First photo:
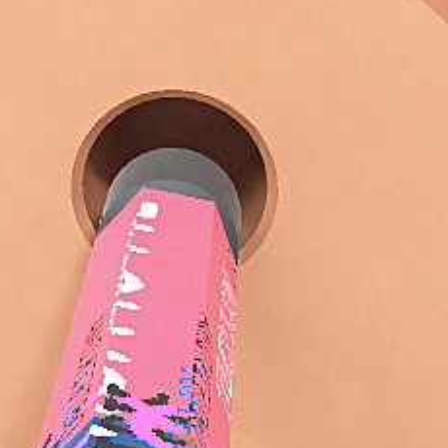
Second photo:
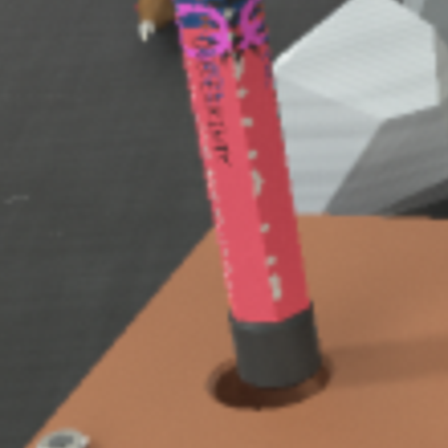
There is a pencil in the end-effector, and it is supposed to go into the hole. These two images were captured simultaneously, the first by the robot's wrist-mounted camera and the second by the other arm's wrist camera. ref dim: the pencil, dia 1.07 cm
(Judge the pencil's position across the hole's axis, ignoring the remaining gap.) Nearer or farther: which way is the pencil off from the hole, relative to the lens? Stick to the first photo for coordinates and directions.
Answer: Farther
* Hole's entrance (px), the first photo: (174, 190)
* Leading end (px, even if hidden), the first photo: (173, 208)
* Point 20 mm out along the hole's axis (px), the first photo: (159, 287)
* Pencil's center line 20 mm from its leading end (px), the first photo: (157, 308)
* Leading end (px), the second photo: (281, 372)
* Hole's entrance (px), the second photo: (270, 376)
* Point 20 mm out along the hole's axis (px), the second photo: (245, 232)
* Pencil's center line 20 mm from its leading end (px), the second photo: (256, 227)
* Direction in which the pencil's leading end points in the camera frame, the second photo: [0.07, 0.80, 0.60]
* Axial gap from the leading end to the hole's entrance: 0.2 mm
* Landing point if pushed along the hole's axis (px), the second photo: (281, 373)
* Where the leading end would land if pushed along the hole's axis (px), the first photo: (173, 207)
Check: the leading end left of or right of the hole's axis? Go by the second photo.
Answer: Right
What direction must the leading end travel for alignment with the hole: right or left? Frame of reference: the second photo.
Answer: Left
